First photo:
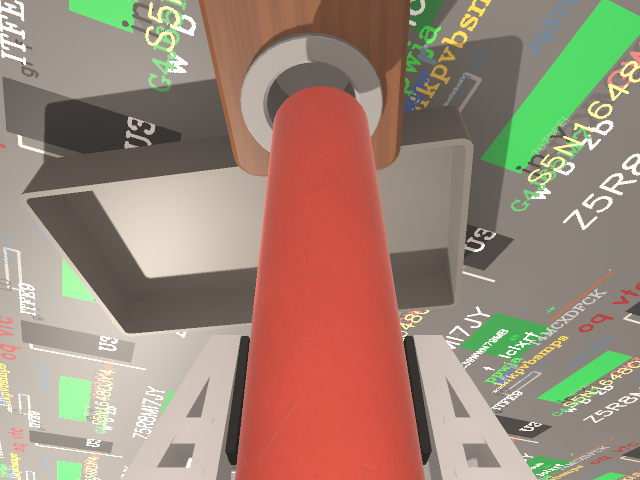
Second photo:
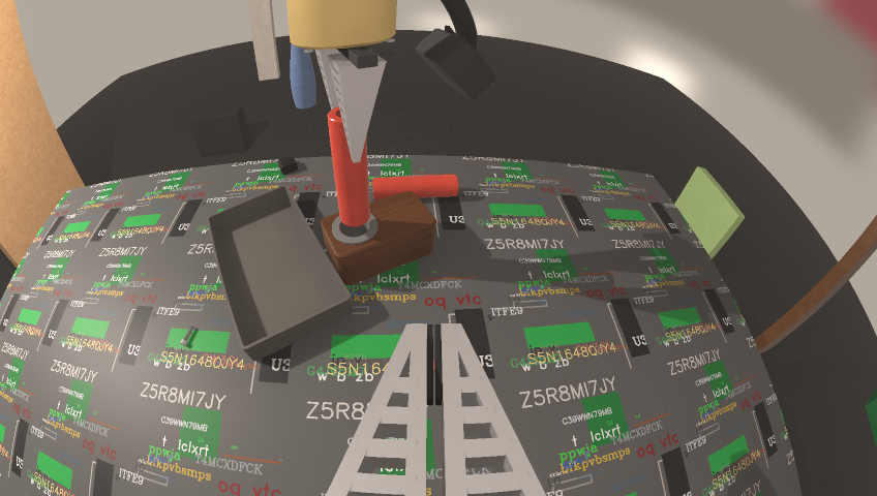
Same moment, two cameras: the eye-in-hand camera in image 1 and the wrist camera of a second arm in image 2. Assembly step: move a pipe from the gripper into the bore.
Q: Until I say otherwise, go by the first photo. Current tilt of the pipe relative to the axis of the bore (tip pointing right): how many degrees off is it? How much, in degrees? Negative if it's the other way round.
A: -1
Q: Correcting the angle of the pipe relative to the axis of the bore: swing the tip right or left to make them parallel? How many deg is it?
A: 1° right
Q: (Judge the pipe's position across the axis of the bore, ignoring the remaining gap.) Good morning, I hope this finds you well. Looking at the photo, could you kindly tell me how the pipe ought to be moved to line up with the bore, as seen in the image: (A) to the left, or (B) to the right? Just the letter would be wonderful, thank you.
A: A
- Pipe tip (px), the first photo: (320, 130)
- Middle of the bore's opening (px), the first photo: (311, 107)
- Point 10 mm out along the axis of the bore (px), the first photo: (311, 127)
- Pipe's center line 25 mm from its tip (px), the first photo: (322, 192)
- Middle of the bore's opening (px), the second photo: (354, 225)
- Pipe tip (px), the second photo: (355, 216)
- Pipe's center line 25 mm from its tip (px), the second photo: (352, 192)
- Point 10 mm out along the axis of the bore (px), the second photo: (353, 216)
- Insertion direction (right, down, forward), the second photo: [-0.07, 0.64, 0.76]
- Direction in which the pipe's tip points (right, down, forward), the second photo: [-0.08, 0.63, 0.77]
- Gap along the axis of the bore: 13 mm
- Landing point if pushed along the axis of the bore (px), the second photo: (356, 227)
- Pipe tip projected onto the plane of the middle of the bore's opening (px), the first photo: (320, 105)
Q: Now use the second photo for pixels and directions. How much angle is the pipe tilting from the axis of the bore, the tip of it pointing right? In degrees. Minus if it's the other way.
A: 0
